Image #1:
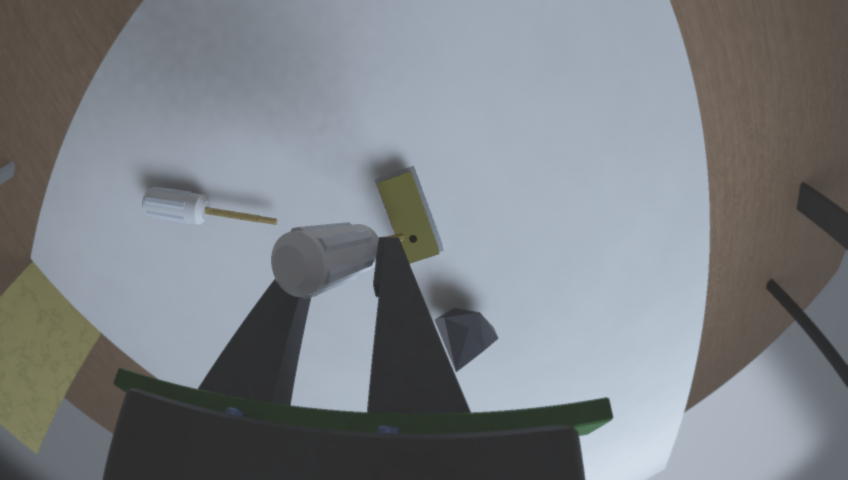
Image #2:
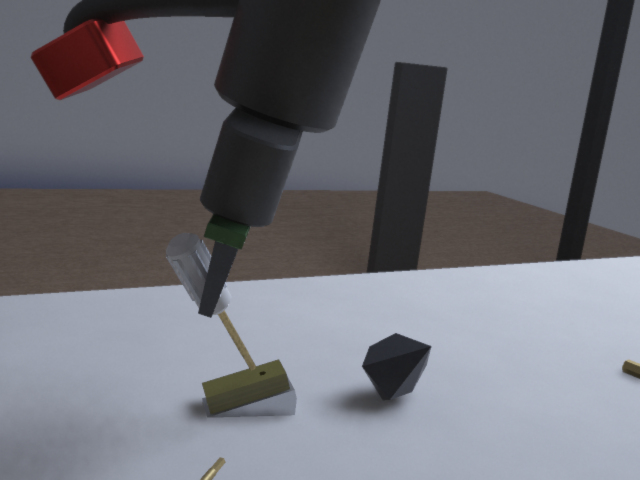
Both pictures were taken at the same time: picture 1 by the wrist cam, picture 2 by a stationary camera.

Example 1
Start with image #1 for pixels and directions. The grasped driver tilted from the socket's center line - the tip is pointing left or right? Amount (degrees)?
right, 14°

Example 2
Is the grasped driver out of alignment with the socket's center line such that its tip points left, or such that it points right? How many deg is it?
right, 14°
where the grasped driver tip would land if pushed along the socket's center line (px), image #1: (402, 233)
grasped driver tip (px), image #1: (401, 237)

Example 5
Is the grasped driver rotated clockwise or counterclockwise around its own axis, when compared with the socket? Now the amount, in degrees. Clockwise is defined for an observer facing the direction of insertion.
Hard to tell from this view: probably between 37° clockwise and 6° clockwise. A closer look or another angle would help.
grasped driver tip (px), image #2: (253, 367)
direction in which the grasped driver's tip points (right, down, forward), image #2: [0.36, 0.78, 0.52]
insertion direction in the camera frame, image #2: [0.19, 0.93, 0.32]

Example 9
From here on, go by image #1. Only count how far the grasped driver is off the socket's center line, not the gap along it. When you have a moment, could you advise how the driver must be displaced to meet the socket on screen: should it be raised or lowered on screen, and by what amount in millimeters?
Lowered, 3 mm

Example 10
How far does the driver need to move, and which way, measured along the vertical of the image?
3 mm toward the bottom
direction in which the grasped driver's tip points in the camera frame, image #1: [0.27, -0.11, 0.96]
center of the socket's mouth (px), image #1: (413, 238)
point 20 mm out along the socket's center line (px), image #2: (253, 339)
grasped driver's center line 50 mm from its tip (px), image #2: (211, 295)
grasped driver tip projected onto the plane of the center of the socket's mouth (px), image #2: (255, 379)
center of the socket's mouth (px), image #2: (262, 373)
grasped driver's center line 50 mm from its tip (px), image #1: (352, 249)

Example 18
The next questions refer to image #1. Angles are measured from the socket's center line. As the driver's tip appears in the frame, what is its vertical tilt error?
Tip tilted down

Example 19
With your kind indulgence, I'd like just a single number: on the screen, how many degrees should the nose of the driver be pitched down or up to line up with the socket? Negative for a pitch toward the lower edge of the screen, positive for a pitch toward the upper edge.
+9°
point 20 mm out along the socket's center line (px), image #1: (411, 250)

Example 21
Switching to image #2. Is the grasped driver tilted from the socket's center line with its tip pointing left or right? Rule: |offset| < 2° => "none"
right

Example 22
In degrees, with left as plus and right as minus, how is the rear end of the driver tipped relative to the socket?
+13°

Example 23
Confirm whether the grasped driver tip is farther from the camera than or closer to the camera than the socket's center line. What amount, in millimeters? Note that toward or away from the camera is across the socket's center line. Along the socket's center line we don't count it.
closer, 4 mm

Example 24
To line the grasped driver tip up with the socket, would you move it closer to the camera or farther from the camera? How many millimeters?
farther, 4 mm
